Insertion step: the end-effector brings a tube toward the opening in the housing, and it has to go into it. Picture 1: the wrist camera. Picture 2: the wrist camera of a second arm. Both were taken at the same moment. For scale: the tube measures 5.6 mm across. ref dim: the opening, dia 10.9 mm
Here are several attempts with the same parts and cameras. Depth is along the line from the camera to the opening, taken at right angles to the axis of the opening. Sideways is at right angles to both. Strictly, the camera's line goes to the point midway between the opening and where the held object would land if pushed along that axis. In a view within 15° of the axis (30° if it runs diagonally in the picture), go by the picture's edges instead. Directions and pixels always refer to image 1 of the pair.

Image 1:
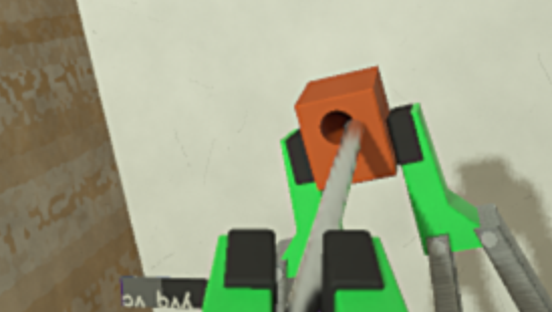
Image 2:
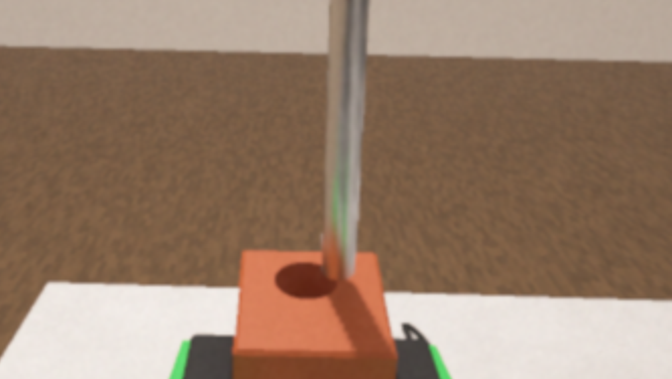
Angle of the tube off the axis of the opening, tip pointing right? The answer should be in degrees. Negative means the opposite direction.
0
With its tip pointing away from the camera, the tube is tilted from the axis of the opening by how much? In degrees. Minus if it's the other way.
-2

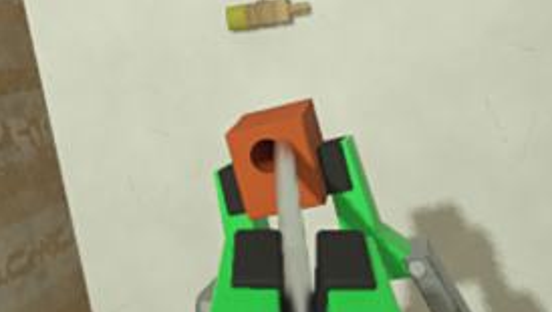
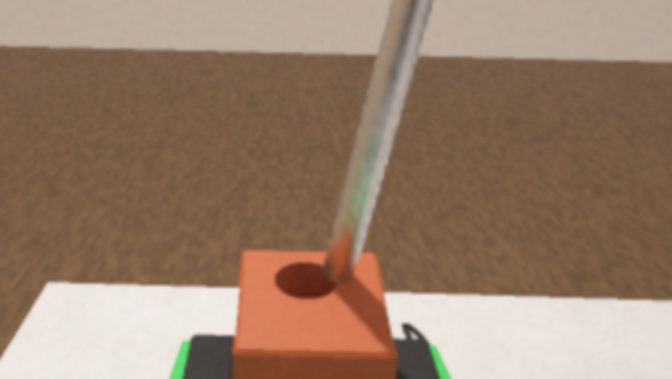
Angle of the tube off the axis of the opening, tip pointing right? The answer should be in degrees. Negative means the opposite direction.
-9

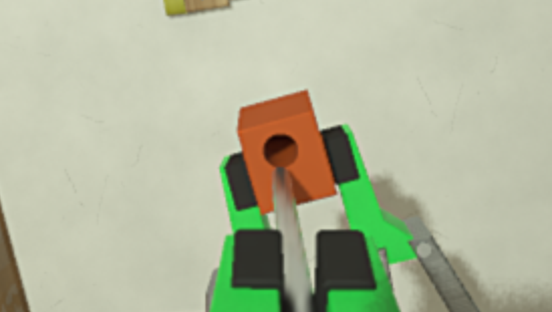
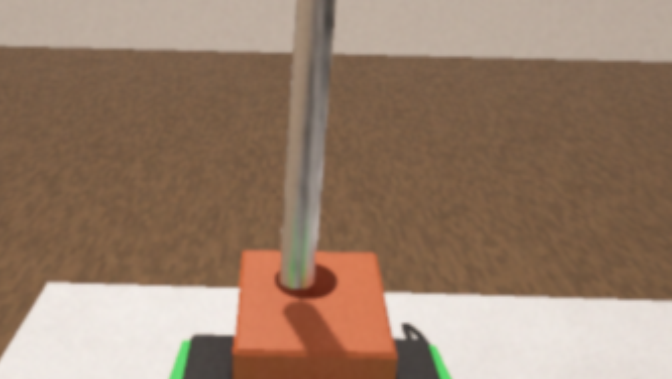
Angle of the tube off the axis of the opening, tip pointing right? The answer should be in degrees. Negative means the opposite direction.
-1
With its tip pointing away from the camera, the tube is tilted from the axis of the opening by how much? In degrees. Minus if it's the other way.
+5

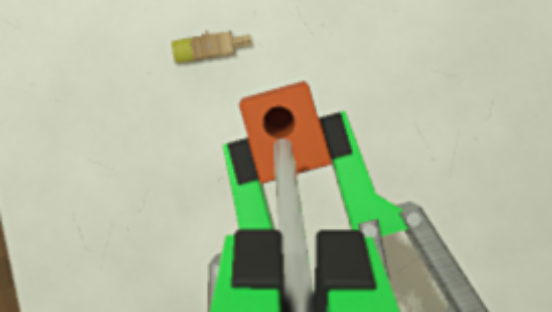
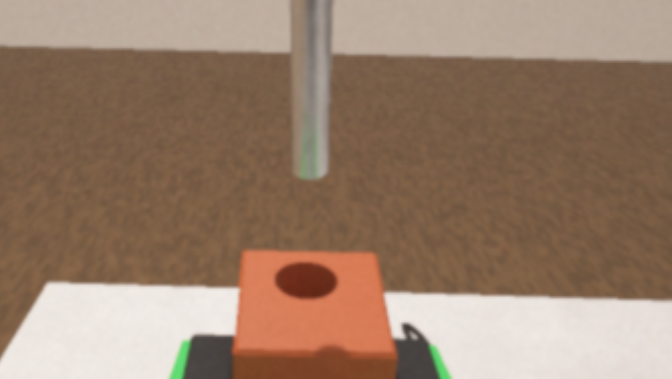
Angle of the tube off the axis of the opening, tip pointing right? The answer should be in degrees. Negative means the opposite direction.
-1
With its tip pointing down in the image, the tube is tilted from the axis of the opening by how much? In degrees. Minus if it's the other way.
-8

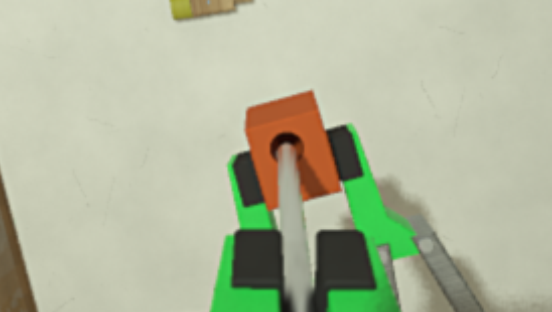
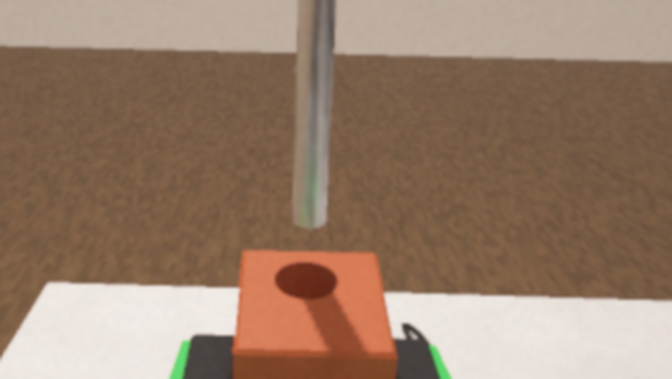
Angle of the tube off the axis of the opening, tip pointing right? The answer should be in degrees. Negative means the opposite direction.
0
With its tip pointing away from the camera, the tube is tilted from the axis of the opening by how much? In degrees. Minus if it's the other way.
+1
